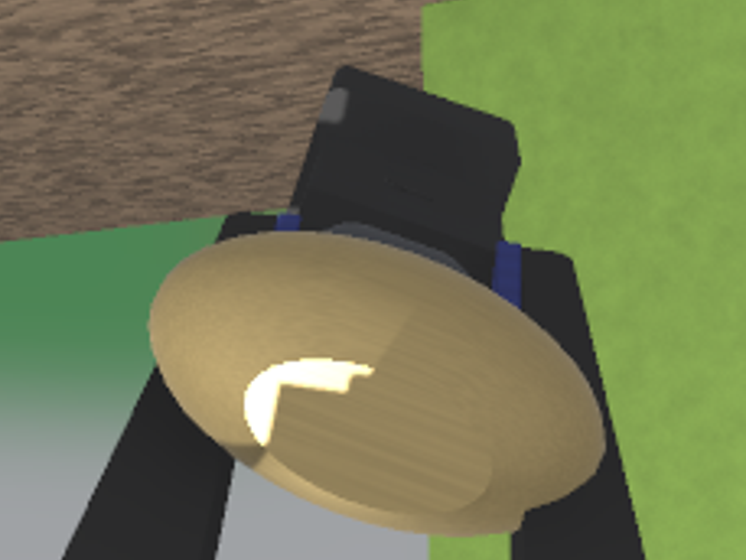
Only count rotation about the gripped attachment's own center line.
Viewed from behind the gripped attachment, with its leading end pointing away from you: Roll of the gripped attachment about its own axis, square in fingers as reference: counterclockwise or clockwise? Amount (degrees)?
clockwise, 12.7°

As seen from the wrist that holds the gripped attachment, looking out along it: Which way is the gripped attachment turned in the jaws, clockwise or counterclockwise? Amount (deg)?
clockwise, 12.7°

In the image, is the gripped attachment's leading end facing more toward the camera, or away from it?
away

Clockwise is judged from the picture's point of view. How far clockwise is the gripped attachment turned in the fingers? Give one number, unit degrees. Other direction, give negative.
+12.7

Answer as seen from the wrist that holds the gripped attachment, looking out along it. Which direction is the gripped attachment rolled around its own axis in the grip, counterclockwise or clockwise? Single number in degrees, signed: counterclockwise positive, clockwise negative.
-12.7
